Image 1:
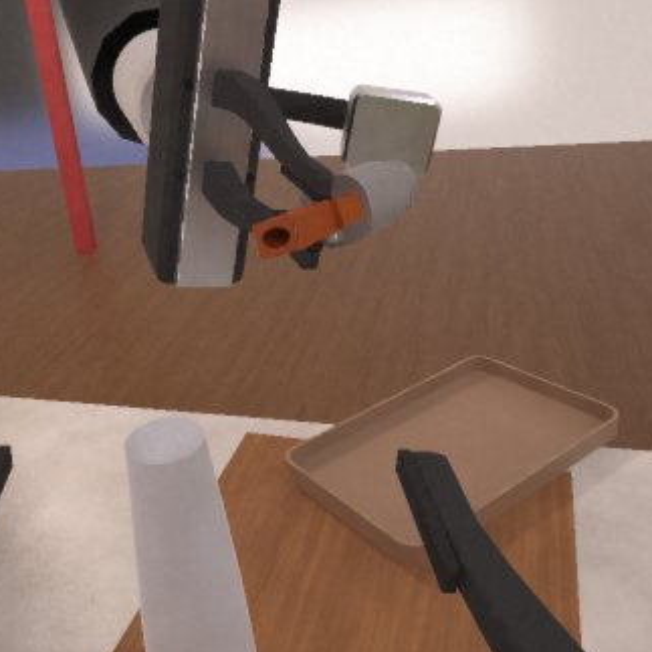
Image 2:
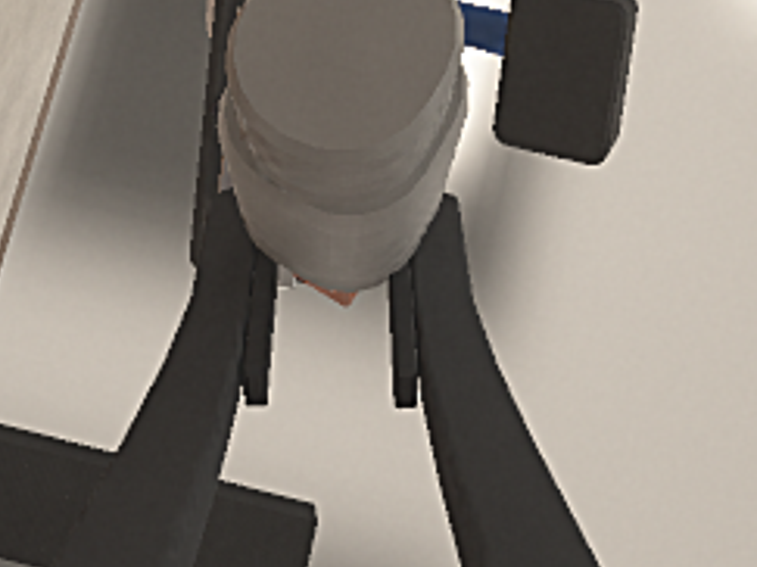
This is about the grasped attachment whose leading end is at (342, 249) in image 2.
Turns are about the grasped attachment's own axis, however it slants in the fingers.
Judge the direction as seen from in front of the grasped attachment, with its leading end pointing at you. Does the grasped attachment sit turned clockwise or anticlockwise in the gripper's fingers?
anticlockwise
